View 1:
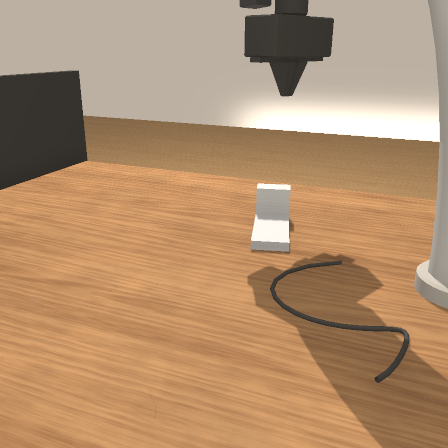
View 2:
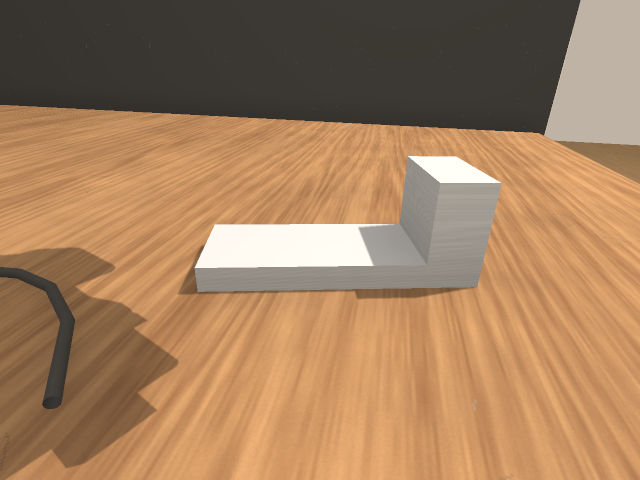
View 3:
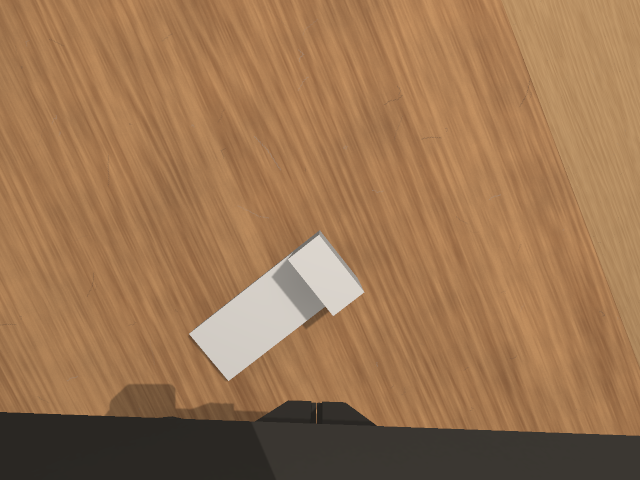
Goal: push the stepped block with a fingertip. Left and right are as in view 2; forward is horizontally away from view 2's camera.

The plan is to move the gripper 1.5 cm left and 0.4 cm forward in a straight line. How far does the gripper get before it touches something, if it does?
All the way
